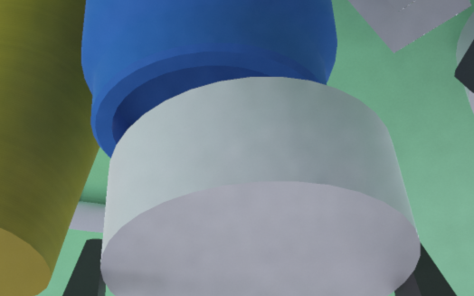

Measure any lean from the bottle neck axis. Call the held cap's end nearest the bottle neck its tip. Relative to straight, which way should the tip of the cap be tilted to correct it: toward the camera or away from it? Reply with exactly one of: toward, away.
toward
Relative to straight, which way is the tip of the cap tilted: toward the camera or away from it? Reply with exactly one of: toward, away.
away
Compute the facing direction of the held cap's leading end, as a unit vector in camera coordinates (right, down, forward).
[0.03, -0.85, 0.53]
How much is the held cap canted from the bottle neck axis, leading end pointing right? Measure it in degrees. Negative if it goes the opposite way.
-1
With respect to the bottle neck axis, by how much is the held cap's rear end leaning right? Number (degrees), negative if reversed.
1
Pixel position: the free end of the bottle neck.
(207, 132)
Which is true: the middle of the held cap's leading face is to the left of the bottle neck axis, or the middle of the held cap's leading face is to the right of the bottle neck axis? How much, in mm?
6.8 mm right
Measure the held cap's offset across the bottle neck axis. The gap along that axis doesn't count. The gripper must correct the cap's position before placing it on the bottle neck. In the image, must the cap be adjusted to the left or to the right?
To the left
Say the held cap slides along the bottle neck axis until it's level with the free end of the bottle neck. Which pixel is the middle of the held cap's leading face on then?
(242, 127)
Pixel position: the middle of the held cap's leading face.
(245, 182)
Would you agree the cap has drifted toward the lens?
Yes
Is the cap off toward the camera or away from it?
toward
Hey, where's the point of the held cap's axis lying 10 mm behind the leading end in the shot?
(249, 227)
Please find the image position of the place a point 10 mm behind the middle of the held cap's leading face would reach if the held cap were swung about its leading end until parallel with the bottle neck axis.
(248, 231)
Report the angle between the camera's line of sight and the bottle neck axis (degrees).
55
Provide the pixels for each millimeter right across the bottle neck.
5.1
